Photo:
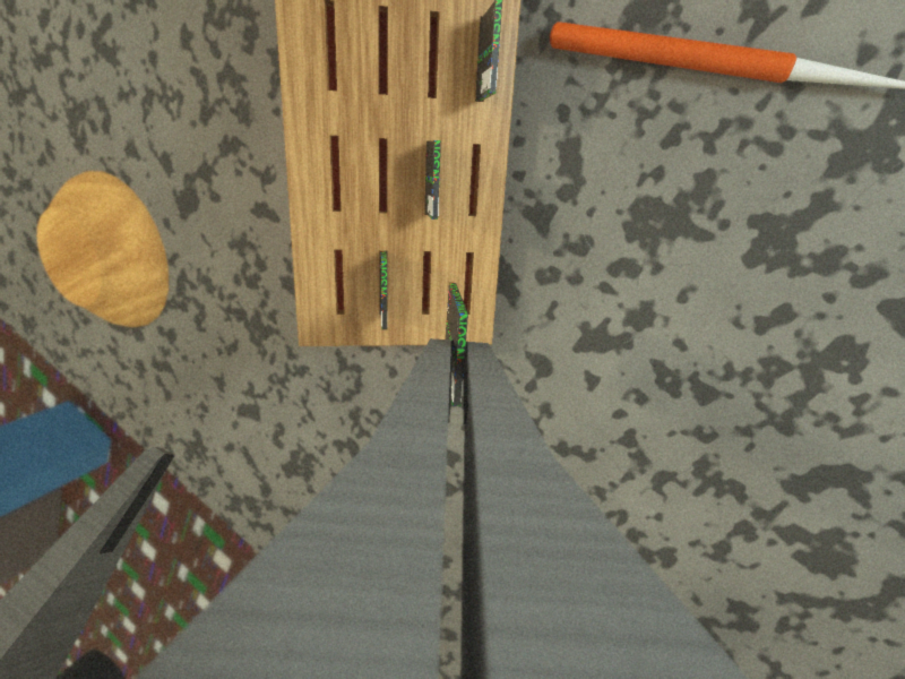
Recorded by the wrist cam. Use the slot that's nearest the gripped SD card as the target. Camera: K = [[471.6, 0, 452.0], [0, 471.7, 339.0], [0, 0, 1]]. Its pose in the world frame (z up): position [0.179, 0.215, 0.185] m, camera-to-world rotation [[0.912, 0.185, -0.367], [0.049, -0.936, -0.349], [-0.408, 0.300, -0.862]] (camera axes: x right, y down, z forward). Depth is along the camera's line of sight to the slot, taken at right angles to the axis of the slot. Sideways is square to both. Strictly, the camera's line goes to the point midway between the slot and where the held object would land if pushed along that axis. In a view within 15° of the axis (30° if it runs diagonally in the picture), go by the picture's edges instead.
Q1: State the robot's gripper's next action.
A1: Swing the gripped SD card's rear end 4° right and 2° farther from the camera, pivoting on its leading end. Move the gripped SD card 2.1 mm left and 2.1 mm closer to the camera. Then guide it straight in.
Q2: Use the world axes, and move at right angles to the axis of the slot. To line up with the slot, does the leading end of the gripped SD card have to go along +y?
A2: yes
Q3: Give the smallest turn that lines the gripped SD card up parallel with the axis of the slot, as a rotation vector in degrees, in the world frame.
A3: [0, 4, 0]
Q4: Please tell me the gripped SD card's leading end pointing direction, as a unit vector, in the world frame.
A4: [-0.48, -0.01, -0.88]
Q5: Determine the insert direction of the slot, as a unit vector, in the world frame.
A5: [-0.54, 0.00, -0.84]
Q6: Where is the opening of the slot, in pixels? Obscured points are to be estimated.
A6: (426, 283)
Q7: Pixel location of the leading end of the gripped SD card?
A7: (449, 321)
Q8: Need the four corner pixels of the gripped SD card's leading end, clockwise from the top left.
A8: (448, 282), (456, 282), (450, 357), (443, 357)
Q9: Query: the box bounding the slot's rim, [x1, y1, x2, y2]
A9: [421, 251, 431, 314]
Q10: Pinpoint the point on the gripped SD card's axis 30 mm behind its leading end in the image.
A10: (459, 359)
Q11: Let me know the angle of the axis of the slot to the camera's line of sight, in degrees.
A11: 15°
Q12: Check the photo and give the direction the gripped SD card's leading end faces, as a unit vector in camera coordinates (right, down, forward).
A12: [-0.08, -0.35, 0.93]
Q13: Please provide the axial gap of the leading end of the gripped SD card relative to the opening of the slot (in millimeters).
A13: 42.2 mm
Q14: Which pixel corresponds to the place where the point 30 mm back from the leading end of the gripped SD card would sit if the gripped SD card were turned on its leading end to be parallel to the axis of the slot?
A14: (467, 359)
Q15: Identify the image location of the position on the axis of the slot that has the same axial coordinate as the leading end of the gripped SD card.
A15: (440, 317)
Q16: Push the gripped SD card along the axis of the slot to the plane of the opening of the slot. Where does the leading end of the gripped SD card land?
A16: (433, 286)
